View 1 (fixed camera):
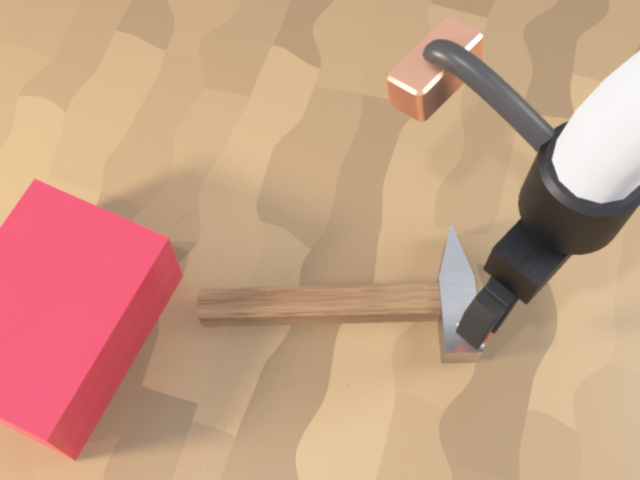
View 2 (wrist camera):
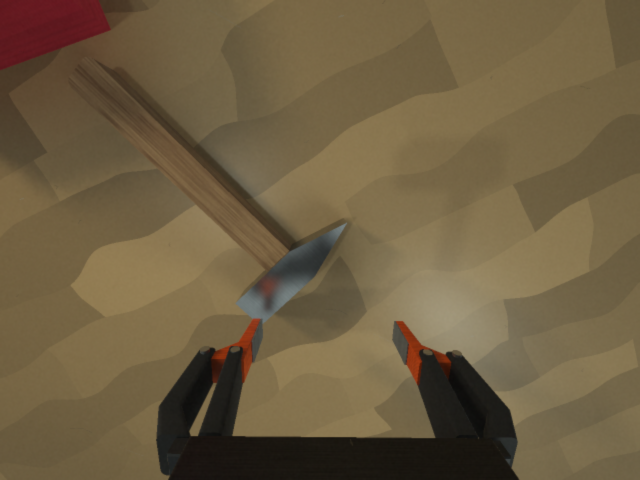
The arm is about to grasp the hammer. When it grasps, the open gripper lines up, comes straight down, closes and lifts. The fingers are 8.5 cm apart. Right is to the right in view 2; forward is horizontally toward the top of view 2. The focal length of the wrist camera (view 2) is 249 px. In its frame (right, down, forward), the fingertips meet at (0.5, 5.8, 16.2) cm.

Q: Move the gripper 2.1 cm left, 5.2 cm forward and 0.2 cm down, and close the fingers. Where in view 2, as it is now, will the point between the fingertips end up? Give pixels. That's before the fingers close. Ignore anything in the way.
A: (294, 250)

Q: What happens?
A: The fingers miss it, and close on air.

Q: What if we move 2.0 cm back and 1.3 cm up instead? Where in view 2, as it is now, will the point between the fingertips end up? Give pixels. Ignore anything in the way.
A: (328, 370)

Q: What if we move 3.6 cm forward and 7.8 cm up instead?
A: (340, 366)

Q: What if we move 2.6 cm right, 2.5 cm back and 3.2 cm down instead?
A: (358, 334)

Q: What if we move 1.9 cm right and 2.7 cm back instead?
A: (355, 364)

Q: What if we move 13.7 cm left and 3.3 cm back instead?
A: (124, 375)

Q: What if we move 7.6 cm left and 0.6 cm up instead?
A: (206, 335)
